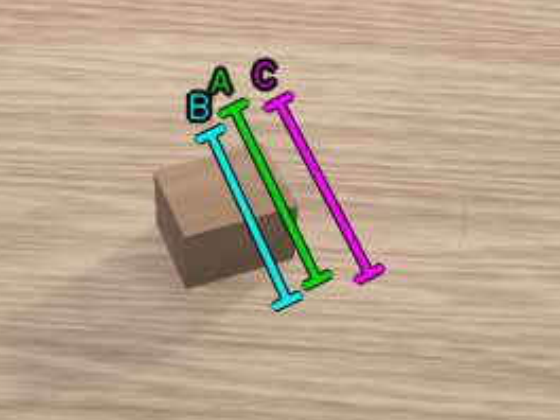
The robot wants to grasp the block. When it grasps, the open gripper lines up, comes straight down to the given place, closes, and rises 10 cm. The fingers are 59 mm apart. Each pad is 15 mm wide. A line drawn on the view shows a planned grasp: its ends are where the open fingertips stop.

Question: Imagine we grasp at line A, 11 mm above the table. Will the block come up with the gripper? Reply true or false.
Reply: true
